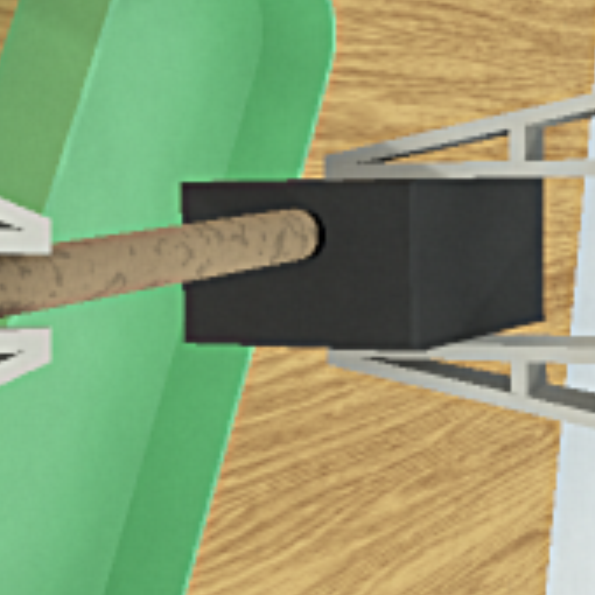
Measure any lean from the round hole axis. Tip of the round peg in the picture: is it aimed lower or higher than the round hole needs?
higher

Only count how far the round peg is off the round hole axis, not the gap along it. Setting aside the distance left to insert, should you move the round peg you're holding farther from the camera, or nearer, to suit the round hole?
Farther

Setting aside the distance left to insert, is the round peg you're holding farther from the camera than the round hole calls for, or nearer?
Nearer

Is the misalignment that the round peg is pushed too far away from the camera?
No
